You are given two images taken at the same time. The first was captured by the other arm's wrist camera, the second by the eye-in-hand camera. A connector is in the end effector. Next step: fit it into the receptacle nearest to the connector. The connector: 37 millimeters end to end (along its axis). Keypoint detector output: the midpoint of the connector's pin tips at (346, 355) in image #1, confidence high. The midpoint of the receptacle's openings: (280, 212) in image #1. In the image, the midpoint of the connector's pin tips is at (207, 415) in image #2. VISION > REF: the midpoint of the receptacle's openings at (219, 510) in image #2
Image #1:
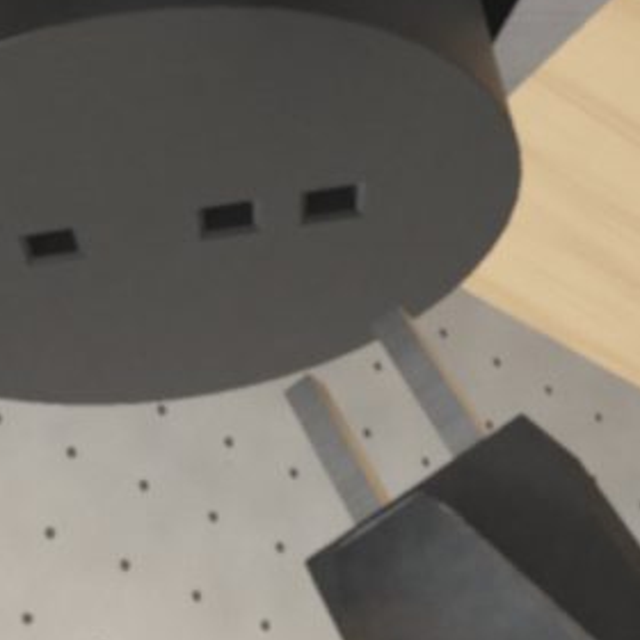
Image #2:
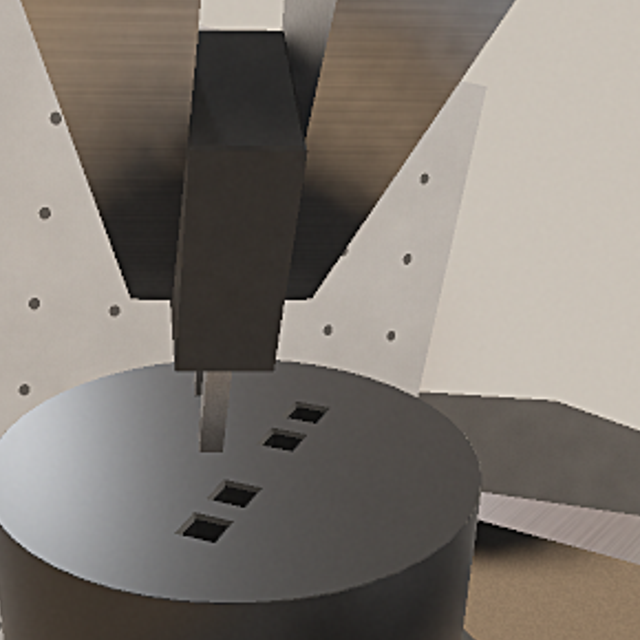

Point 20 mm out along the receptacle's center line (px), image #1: (321, 447)
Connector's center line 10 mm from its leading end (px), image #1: (409, 459)
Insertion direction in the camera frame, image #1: [-0.04, -0.90, 0.44]
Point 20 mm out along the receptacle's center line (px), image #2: (218, 343)
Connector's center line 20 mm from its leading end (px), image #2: (222, 261)
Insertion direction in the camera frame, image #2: [0.03, 0.83, 0.55]
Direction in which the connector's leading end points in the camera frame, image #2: [-0.04, 0.61, 0.79]
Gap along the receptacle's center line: 13 mm
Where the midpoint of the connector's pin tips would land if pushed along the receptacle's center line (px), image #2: (209, 522)
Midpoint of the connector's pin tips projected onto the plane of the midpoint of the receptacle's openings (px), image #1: (318, 206)
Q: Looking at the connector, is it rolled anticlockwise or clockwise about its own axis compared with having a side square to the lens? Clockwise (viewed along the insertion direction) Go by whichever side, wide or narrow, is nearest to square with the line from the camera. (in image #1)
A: Anticlockwise
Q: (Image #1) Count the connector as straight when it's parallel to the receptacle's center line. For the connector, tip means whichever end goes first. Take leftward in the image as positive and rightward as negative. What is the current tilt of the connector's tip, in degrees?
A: 16.1°
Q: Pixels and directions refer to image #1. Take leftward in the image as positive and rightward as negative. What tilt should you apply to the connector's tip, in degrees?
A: -16.1°
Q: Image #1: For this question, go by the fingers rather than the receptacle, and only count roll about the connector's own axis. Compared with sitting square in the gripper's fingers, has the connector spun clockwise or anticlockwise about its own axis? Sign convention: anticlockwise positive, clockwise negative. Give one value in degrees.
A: 0.0
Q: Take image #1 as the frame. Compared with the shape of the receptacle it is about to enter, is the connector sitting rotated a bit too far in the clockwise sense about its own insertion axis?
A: No
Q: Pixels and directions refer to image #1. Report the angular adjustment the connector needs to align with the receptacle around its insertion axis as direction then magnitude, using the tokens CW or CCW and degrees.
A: CW 29.5
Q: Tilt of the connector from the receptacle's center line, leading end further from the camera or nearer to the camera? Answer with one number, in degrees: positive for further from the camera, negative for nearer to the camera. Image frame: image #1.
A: 11.1
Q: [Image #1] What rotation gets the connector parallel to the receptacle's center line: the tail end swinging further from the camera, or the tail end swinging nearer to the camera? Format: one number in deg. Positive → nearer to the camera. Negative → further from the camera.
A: -11.1
